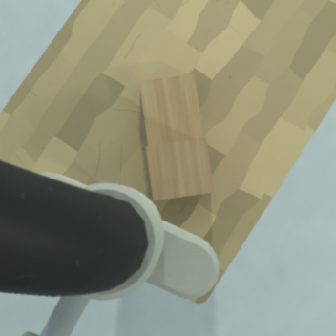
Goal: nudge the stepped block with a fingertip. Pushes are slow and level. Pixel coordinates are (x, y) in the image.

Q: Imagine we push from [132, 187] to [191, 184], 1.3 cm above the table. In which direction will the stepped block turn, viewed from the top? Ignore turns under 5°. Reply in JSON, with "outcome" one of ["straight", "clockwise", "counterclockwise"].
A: {"outcome": "counterclockwise"}
